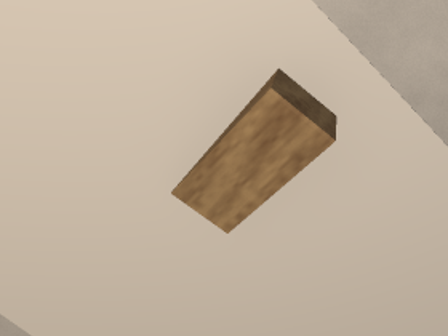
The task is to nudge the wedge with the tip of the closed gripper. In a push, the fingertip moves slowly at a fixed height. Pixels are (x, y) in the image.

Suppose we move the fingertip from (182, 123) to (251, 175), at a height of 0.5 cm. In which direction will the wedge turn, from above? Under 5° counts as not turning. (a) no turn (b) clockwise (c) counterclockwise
c
